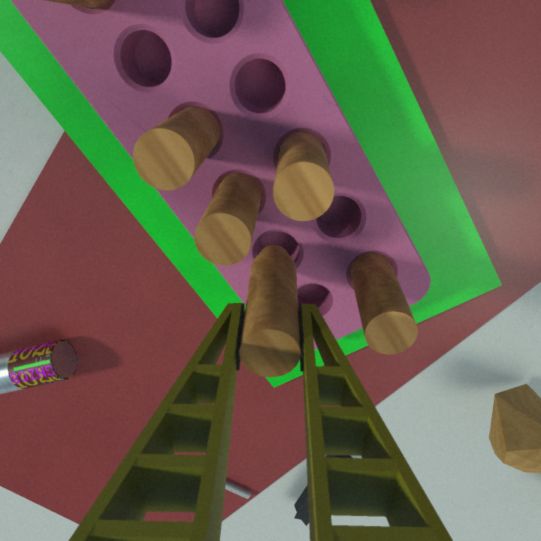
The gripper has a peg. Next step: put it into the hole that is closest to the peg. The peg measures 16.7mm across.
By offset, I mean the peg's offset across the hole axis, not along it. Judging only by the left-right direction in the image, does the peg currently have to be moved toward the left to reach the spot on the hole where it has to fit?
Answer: No
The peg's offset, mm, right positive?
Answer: -1.4 mm
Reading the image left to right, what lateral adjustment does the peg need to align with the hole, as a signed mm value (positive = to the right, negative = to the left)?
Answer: +1.4 mm
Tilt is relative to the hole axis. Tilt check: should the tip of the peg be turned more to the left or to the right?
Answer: right
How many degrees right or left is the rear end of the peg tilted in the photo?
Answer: 2° right.
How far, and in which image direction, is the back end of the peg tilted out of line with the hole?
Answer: 2° to the right
